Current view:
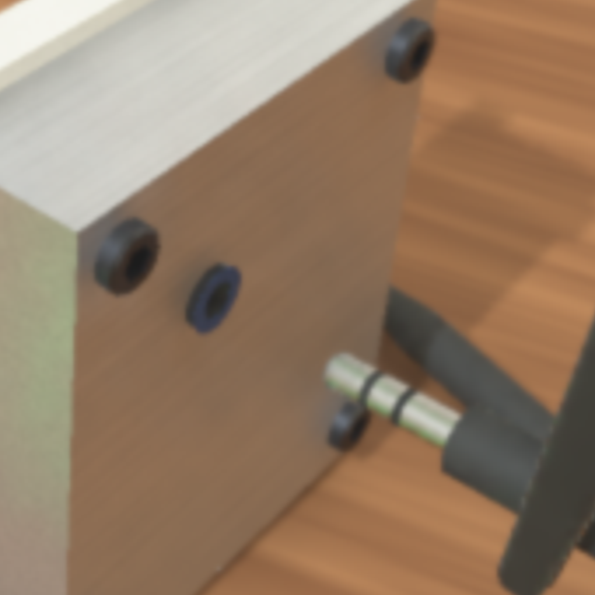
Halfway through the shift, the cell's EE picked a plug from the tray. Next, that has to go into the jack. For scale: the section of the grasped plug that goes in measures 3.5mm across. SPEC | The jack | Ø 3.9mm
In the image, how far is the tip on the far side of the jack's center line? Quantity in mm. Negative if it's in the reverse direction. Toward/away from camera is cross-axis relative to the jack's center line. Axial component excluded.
3

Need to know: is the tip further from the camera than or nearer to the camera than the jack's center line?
Further

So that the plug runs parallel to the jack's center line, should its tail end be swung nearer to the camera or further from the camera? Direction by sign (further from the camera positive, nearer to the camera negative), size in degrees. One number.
5.0

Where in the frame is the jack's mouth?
x=217, y=300

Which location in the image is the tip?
x=332, y=367

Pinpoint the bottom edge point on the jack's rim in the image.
x=207, y=318

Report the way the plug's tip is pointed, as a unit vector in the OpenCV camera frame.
[-0.74, -0.36, 0.57]

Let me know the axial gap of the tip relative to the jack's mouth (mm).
12

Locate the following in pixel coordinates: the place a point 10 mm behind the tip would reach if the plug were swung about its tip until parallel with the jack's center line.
x=425, y=421

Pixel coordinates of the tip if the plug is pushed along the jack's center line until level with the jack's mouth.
x=229, y=308
